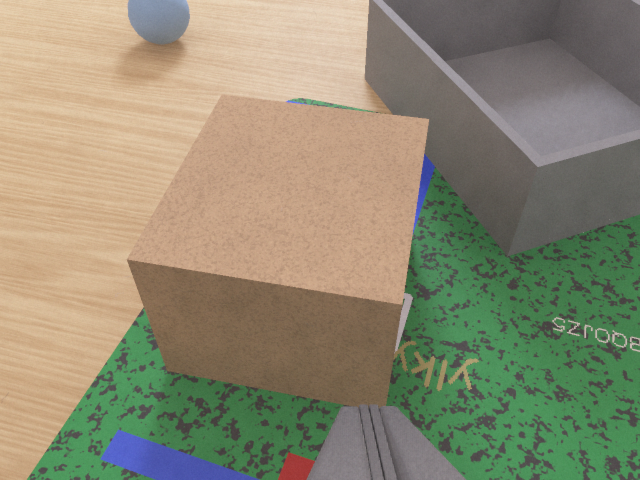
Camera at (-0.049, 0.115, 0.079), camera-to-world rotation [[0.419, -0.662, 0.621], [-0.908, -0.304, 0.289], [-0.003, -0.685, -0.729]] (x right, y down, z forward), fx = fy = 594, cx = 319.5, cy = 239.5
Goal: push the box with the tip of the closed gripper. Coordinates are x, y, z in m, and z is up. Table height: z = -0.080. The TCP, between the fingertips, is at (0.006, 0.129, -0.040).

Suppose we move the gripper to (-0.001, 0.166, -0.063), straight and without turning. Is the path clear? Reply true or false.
true

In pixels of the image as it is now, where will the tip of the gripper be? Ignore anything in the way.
(216, 440)

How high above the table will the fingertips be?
0.017 m

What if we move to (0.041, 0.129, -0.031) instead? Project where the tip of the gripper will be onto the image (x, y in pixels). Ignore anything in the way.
(425, 287)

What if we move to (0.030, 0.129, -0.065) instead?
(396, 397)

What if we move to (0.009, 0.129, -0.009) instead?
(384, 339)
